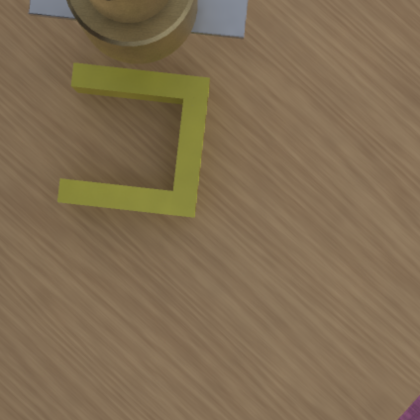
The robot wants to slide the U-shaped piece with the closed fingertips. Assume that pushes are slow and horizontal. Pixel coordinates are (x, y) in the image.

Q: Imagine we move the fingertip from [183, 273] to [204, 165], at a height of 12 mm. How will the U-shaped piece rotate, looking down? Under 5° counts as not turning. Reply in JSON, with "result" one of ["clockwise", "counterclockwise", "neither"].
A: {"result": "counterclockwise"}
